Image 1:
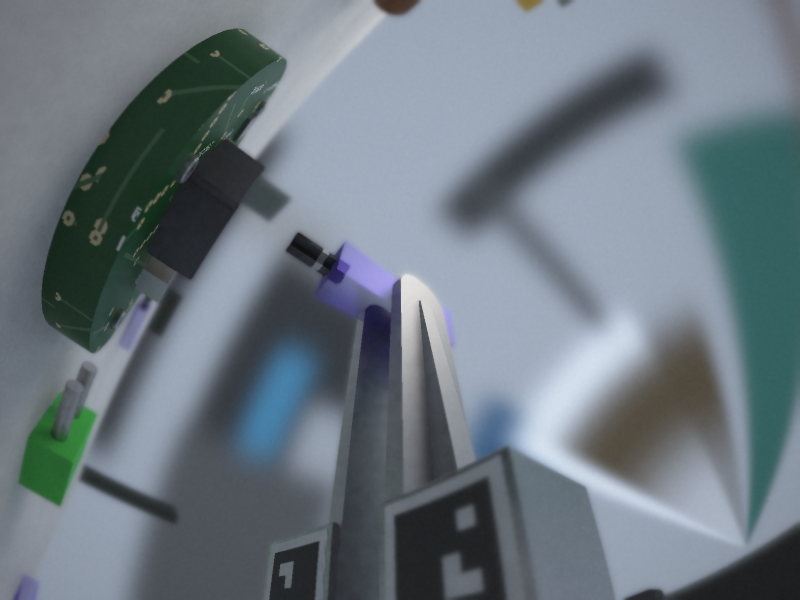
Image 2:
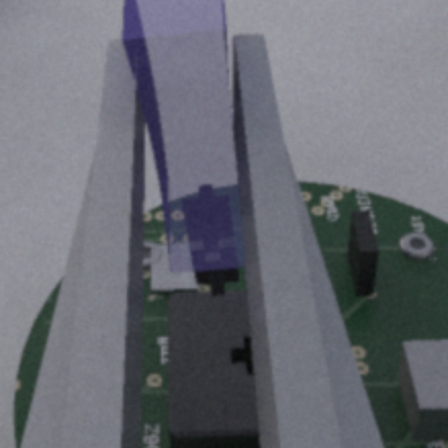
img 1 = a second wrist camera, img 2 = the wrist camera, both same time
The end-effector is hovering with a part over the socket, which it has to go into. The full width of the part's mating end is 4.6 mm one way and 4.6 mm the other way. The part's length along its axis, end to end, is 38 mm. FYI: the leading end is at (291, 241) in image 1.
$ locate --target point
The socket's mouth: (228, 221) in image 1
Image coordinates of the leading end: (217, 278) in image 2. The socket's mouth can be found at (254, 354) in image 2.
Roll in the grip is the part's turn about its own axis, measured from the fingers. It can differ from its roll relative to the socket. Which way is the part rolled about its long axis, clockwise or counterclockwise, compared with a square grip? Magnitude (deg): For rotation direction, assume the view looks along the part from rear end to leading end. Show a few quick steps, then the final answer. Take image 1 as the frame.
Across its leading end, its midline runs from (285, 249) to (297, 232)
Square in the fingers, that would run from (285, 249) to (297, 232)
So it's rolled about 0°
=> 0°

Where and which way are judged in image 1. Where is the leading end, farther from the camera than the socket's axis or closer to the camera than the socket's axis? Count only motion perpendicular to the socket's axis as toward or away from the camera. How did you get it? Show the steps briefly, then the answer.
Image 1: leading end at (291, 241), socket at (228, 221)
Image 2: leading end at (217, 278), socket at (254, 354)
Let g be the gap along the axis, d the offset away from image 1's camera, and s the offset downward in image 1
s ≈ -3.7 mm
In image 1 it looks 12.1 mm out along the axis: 1.0 g = 12.1
In image 2 it looks 7.4 mm out along the axis: 0.61 g + 0.71 d - 0.36 s = 7.4
Solving: g = 12.1 mm, d = -1.8 mm
=> closer

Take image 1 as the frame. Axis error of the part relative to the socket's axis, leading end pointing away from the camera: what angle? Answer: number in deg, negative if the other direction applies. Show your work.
Leading end at (291, 241)
20 mm back along its center line: (375, 295)
If it were straight, that would be at (370, 295)
The difference has a component of 5.1 px closer to the camera
At about 1.98 px/mm, that's 5.1 / 1.98 = 2.6 mm
Its rear end leans asin(2.6 / 20) = 7° that way, so its leading end points farther from the camera
=> 7

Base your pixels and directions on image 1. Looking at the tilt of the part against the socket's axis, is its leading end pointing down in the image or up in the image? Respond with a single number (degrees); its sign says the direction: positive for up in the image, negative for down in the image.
-1

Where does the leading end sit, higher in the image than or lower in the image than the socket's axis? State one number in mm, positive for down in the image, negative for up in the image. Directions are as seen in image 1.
-3.7

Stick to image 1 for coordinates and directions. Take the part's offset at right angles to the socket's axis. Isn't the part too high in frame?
Yes
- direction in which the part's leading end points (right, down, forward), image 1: [-0.78, -0.52, -0.34]
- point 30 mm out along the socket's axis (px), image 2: (259, 149)
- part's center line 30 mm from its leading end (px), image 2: (184, 63)
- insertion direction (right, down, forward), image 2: [0.03, 0.81, 0.58]
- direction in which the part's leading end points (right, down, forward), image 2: [0.12, 0.75, 0.66]
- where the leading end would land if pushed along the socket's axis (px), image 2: (218, 352)
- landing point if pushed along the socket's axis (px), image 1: (239, 205)

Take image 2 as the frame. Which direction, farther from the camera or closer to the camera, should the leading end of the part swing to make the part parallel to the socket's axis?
closer

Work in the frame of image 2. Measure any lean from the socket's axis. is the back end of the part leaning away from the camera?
no
